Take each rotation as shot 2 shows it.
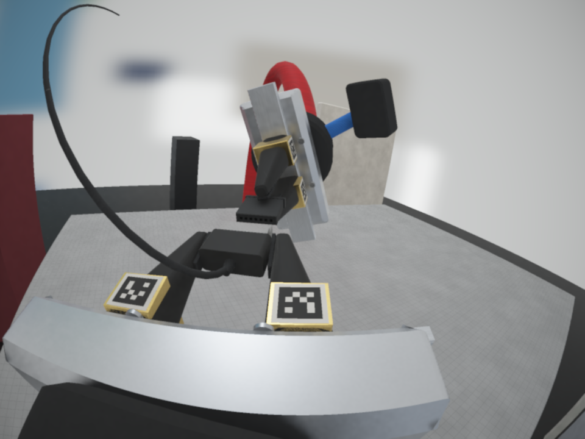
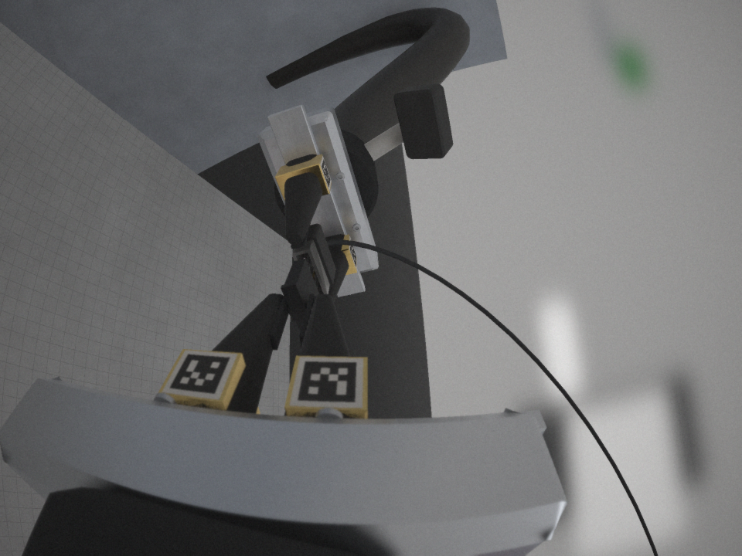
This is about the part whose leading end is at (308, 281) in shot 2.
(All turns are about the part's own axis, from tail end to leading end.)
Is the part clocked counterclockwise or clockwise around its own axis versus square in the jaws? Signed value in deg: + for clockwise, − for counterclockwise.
-15.1

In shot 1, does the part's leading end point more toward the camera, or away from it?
Toward
